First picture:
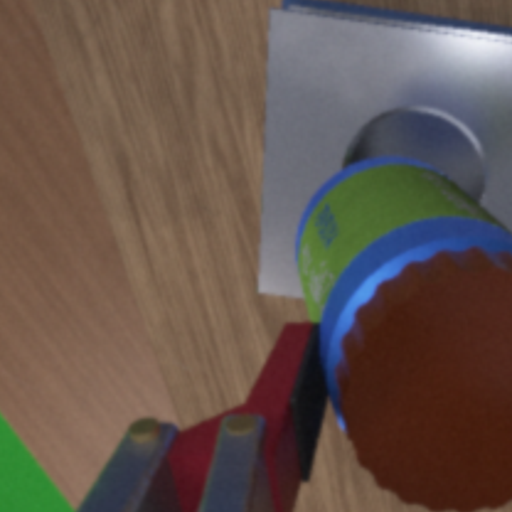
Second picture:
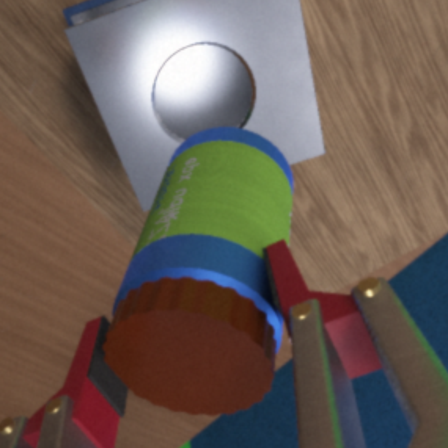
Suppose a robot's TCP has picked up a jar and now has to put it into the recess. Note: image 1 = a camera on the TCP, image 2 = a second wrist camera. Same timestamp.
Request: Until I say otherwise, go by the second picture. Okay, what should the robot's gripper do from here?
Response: Swing the jar's rear end 16.4° right and 2.3° closer to the camera, pivoting on its leading end. Shift the jar 3.1 mm closer to the camera. Then push it straight in.
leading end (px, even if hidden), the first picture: (387, 247)
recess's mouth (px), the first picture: (415, 182)
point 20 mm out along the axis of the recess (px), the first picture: (410, 195)
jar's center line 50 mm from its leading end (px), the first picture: (427, 311)
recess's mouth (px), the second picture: (203, 98)
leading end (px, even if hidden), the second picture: (229, 182)
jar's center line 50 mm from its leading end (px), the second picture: (210, 265)
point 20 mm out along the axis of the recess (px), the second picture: (207, 111)
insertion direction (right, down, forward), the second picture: [-0.08, -0.61, 0.79]
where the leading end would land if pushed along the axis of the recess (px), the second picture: (205, 103)
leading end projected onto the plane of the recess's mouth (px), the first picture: (416, 174)
